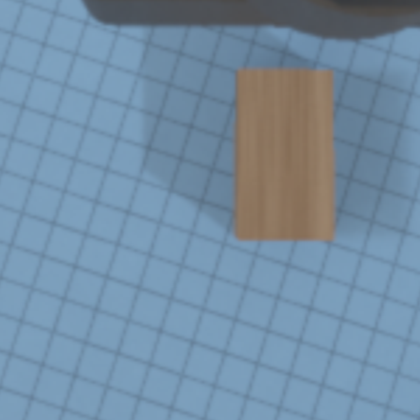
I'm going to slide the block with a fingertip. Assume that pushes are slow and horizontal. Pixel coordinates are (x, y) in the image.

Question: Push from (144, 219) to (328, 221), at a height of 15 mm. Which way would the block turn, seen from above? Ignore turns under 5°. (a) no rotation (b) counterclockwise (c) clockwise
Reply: b
